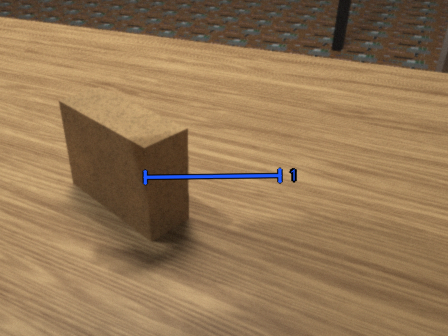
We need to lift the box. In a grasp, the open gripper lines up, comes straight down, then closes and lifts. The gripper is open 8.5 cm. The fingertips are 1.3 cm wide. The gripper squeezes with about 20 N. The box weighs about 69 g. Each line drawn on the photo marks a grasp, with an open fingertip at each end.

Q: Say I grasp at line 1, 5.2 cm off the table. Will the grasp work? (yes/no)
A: no
